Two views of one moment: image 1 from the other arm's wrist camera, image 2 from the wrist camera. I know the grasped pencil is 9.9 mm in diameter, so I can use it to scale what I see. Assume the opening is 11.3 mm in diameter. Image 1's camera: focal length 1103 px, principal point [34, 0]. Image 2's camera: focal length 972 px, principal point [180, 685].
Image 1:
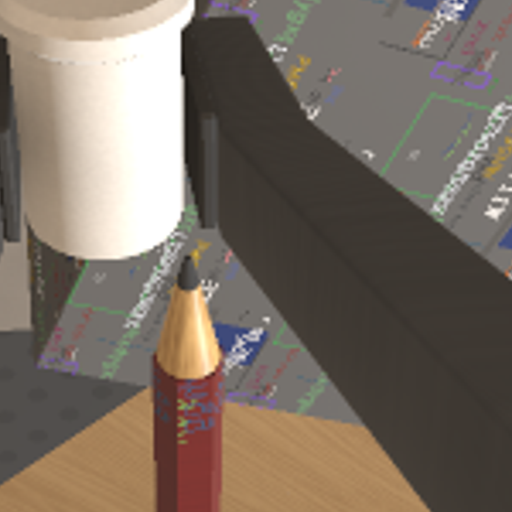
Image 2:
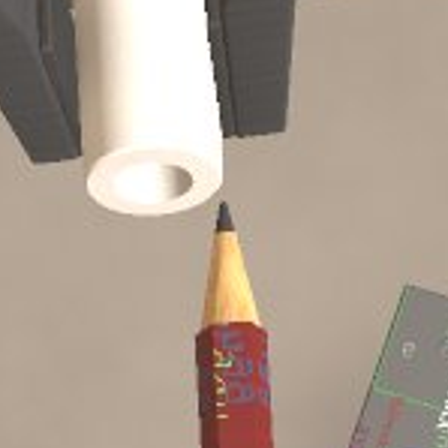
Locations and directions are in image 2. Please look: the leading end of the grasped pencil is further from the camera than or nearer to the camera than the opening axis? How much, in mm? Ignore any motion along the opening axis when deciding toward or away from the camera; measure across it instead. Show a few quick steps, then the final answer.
Image 2: leading end at [223, 203], opening at [153, 183]
Image 1: leading end at [187, 257], opening at [103, 205]
Let g be the gap along the axis, d the offset away from image 2's camera, and s the offset to the right in image 2
s ≈ 9.5 mm
In image 2 it looks 2.9 mm out along the axis: 0.9 g + 0.44 d - 0.02 s = 2.9
In image 1 it looks 6.9 mm out along the axis: 0.74 g - 0.67 d - 0.09 s = 6.9
Solving: g = 5.9 mm, d = -5.1 mm
Final answer: 5.1 mm nearer
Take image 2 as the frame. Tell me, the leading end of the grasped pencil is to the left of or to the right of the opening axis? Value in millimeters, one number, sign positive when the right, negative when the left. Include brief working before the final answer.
Leading end at [223, 203], opening at [153, 183]
Gap along the axis ≈ 5.9 mm
Pushed straight in, it lands at [220, 160]
Its miss has a component of 68.4 px to the right
Scale that way ≈ 7.17 px/mm
Offset = 68.4 / 7.17 = 9.5 mm
Final answer: 9.5
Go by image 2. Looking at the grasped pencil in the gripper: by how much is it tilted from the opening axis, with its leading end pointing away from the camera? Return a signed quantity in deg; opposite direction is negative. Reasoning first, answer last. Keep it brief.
If it were straight, the grasped pencil would be seen about 65° from end-on
It's seen about 65° from end-on
Its rear end leans 65 - 65 = 0°
Final answer: 0
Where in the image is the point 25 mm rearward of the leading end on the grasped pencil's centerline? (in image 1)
[187, 389]
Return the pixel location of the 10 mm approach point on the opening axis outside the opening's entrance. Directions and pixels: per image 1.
[107, 263]
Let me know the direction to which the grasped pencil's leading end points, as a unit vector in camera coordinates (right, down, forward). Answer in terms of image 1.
[-0.08, -0.85, -0.52]
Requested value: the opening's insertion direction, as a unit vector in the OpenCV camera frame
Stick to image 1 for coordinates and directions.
[-0.08, -0.85, -0.52]
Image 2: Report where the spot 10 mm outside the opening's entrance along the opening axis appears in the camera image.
[157, 254]
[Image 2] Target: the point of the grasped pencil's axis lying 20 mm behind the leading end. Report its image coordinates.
[231, 350]
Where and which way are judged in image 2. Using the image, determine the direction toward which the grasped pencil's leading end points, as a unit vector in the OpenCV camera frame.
[-0.06, -1.00, -0.02]
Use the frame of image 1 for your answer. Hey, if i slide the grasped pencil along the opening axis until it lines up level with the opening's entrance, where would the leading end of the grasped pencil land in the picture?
[187, 222]
